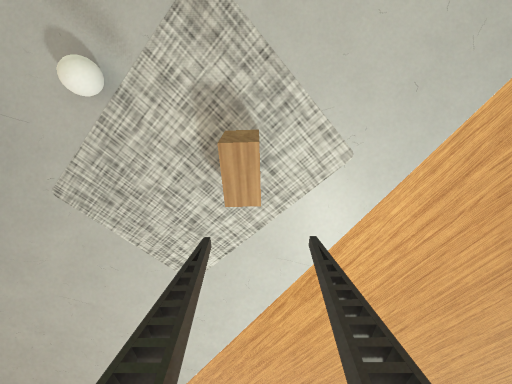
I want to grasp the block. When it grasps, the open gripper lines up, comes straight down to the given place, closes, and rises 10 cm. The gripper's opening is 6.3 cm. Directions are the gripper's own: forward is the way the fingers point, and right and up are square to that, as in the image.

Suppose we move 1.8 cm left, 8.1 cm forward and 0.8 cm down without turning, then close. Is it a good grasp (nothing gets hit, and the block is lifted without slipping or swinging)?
Yes.
